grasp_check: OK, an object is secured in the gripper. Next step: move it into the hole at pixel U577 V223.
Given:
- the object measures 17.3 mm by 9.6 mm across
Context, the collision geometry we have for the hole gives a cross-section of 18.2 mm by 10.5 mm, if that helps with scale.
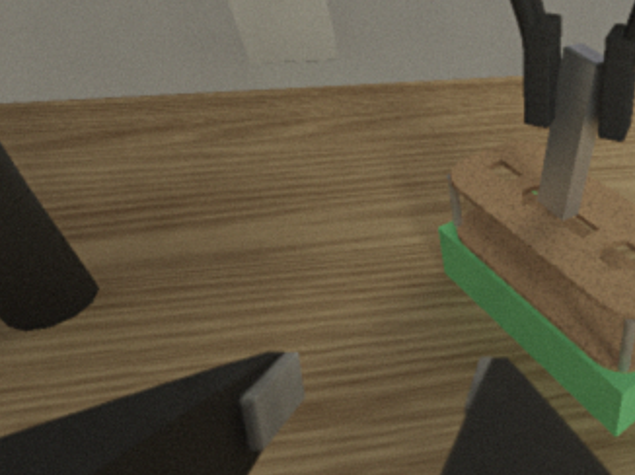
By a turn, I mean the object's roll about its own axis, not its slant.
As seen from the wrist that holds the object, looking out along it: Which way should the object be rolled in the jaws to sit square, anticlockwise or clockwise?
anticlockwise
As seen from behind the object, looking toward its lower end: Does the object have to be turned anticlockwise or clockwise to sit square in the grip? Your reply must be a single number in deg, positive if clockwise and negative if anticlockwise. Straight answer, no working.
-30.4
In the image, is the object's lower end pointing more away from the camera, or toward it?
away
